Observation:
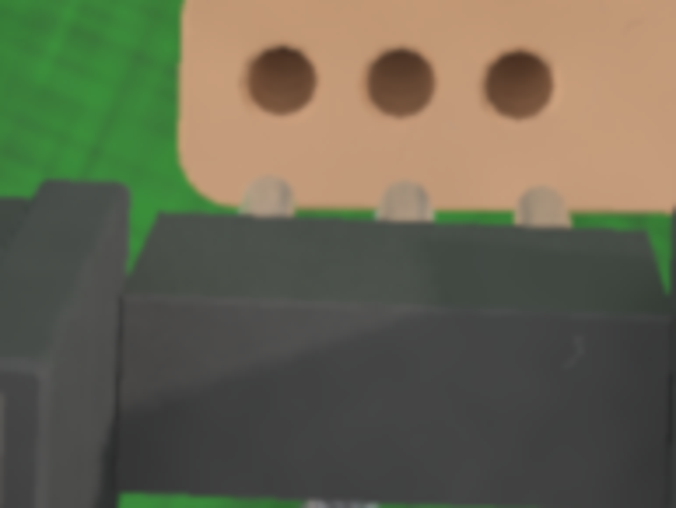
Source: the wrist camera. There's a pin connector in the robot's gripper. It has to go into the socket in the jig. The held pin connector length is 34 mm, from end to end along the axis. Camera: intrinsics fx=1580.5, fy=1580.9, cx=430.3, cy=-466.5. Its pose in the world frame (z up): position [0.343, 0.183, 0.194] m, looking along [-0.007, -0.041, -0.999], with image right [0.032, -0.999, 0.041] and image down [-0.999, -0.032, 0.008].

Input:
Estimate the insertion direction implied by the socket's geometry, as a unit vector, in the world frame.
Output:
[0.00, 0.00, -1.00]
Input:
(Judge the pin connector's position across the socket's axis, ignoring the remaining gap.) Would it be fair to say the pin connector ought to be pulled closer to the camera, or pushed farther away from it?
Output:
pulled
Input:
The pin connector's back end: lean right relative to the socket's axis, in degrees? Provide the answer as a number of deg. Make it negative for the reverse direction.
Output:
-2
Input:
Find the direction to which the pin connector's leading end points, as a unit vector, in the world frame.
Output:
[-0.05, -0.05, -1.00]
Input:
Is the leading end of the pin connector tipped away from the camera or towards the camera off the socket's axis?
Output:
away
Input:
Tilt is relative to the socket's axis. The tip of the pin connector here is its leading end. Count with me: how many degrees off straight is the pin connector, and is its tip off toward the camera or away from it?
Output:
3 degrees, away from the camera.
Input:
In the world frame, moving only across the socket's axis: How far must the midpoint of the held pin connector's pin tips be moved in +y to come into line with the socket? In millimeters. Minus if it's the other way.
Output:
0
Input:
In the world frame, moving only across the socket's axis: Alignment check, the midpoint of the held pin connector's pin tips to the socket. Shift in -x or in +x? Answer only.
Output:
+x
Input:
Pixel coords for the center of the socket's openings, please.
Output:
(401, 85)
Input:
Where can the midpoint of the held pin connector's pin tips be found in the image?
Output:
(404, 207)
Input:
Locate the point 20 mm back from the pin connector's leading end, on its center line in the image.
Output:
(399, 309)
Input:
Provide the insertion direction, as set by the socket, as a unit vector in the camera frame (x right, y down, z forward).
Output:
[-0.04, -0.01, 1.00]
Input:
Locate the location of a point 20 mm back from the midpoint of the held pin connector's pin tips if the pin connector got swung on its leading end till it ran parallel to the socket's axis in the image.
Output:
(411, 323)
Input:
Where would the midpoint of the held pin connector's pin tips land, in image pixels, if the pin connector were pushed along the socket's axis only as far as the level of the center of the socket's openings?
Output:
(400, 121)
